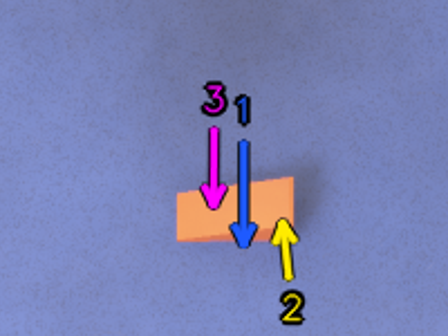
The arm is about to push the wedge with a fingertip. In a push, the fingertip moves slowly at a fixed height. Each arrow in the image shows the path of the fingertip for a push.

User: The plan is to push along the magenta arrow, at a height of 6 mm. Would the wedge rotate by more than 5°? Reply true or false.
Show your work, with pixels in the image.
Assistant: The push goes from (214, 130) to (213, 205).
In the image, it goes mostly down.
The center of mass is at (250, 212).
The push's line passes left of the center of mass.
Pushing down, left of the center of mass, turns it counterclockwise.
Answer: true
